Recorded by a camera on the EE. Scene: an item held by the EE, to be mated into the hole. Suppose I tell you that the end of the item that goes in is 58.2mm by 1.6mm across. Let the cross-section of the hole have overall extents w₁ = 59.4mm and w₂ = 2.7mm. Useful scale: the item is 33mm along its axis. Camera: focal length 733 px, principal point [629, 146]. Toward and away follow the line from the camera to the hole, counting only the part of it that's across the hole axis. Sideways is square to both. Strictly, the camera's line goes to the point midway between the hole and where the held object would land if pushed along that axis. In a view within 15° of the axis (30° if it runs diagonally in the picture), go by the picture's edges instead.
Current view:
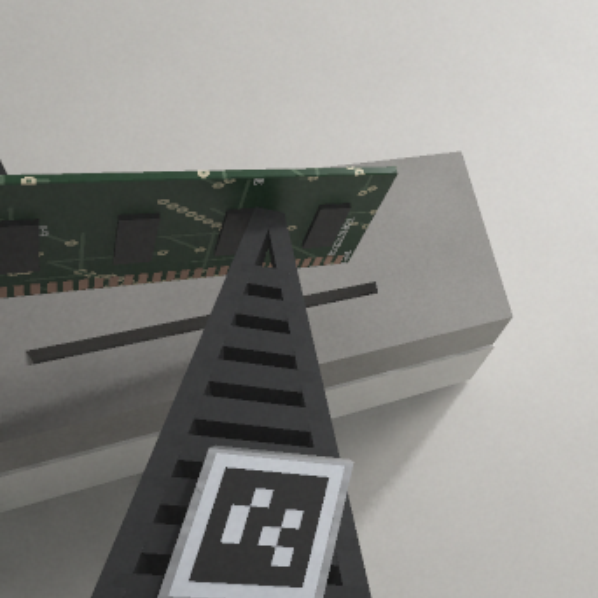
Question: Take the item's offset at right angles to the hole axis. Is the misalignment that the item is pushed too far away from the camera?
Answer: Yes

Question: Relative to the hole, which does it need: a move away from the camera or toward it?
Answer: toward

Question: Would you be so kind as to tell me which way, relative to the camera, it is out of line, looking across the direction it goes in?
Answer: Away from the camera

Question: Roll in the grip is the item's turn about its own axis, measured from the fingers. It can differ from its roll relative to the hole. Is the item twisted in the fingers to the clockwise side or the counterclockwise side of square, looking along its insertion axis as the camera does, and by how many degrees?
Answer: the counterclockwise side, 24 degrees

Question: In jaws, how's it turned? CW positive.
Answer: -24°

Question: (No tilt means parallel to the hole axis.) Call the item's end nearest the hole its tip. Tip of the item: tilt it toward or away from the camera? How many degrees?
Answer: Away, 2°

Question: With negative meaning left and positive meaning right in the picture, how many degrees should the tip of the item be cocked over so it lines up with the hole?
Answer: 10°

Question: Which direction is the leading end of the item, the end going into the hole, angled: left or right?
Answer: left

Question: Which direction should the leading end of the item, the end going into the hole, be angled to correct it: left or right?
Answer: right

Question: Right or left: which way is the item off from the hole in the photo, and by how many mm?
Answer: Left, 5.7 mm

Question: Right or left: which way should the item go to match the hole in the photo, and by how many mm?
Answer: Right, 5.7 mm
